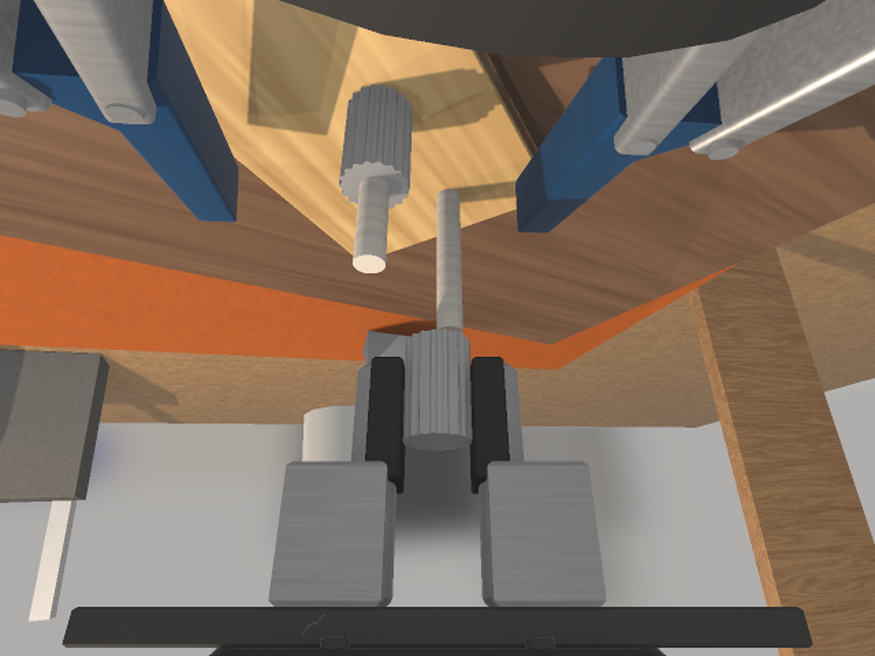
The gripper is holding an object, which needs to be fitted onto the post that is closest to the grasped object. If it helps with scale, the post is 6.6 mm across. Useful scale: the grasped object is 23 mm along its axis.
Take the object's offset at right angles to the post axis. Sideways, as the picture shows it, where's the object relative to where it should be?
Too far left
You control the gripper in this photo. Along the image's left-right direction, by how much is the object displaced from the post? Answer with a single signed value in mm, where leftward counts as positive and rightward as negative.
+3.0 mm
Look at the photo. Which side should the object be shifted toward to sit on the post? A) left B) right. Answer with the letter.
B
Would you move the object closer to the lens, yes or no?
No
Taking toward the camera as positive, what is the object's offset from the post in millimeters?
5.1 mm
